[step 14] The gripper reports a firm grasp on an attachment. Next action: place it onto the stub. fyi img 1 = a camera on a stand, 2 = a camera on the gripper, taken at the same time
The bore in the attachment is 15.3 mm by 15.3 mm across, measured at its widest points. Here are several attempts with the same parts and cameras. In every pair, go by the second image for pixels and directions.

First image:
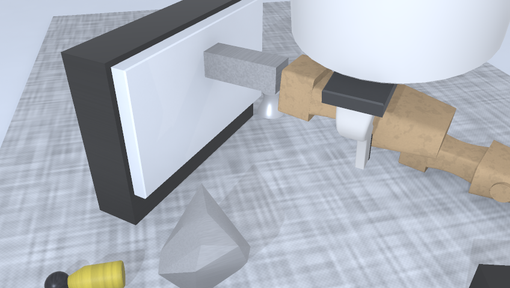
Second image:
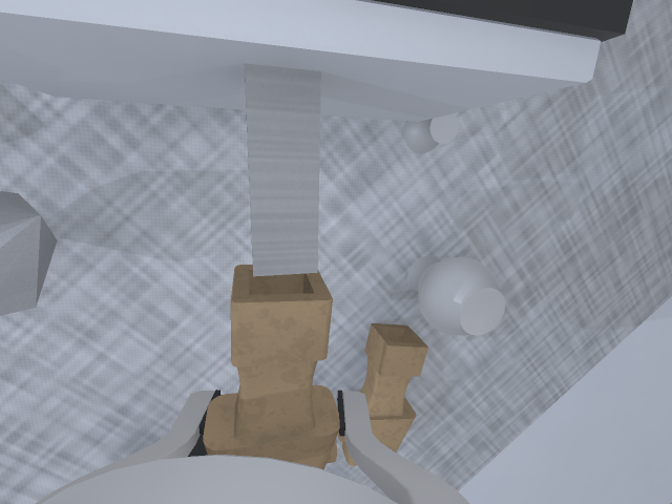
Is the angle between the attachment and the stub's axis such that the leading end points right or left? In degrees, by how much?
3° right
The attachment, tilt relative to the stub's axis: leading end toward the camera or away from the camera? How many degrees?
3° toward
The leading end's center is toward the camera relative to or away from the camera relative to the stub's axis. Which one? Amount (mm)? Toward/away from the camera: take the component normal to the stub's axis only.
2 mm away
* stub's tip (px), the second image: (282, 264)
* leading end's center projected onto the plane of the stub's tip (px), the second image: (279, 262)
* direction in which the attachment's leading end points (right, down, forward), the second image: [0.09, -0.94, -0.32]

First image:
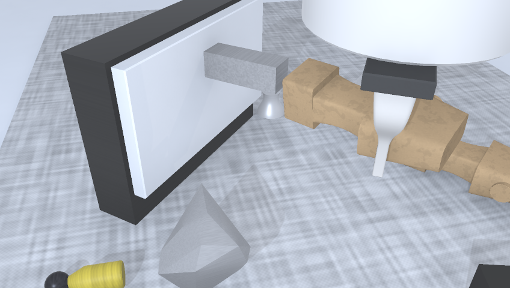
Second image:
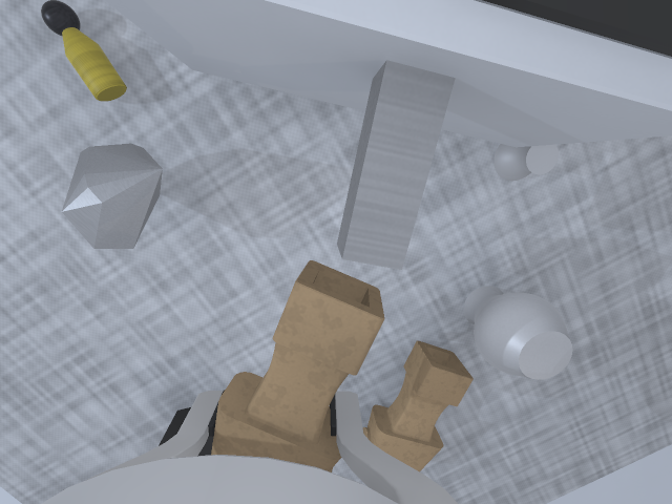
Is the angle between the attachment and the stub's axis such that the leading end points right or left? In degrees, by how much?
11° right
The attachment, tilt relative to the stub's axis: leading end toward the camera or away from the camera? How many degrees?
2° away
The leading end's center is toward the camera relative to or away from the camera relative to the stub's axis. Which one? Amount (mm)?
2 mm away
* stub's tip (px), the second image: (366, 256)
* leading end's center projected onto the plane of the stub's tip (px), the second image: (351, 250)
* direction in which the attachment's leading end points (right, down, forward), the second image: [0.38, -0.90, -0.23]

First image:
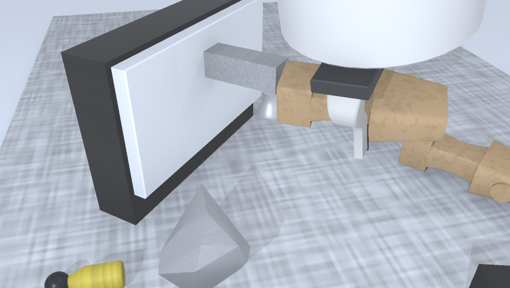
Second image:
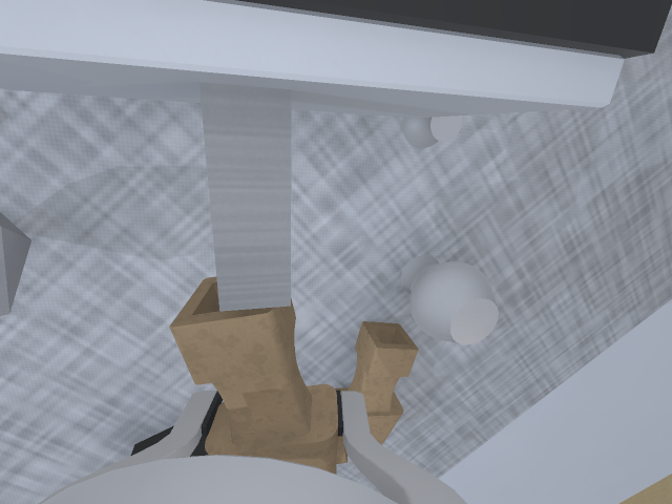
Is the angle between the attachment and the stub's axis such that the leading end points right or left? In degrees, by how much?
12° left
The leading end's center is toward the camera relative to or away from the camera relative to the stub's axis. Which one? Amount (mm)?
6 mm away
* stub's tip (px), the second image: (255, 292)
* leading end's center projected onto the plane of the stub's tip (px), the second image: (232, 282)
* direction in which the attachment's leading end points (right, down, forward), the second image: [-0.16, -0.90, -0.40]

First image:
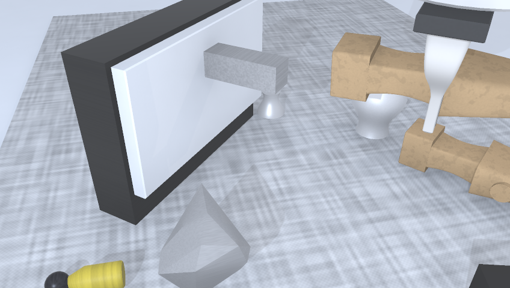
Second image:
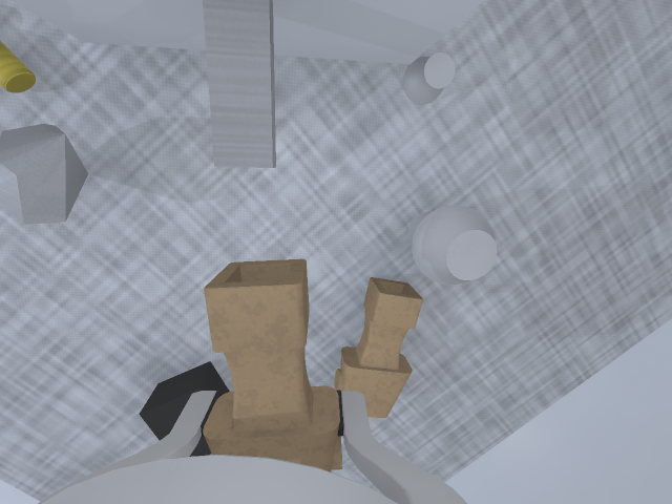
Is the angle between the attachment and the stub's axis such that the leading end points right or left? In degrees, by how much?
3° left
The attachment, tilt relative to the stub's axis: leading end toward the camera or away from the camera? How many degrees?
3° away
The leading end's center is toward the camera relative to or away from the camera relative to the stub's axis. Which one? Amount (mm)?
11 mm toward
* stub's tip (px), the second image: (248, 167)
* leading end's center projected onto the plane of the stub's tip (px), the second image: (257, 168)
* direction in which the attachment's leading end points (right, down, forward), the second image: [-0.04, -0.97, -0.24]

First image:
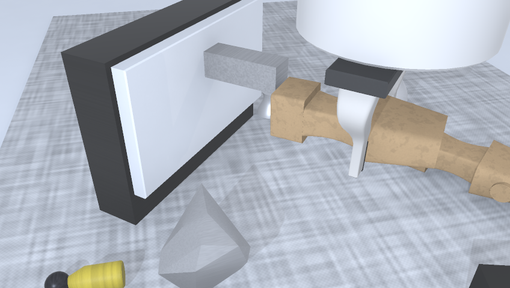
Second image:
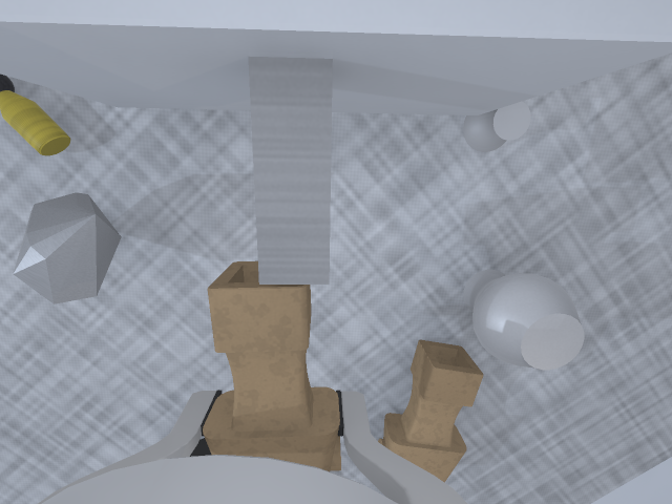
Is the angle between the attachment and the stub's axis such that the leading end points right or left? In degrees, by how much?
2° left
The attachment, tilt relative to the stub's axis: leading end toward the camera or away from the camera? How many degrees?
1° away
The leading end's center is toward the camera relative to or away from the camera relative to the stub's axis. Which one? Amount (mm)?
13 mm away
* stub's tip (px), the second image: (297, 273)
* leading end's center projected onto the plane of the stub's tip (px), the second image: (263, 258)
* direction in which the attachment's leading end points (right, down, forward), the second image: [-0.02, -0.97, -0.25]
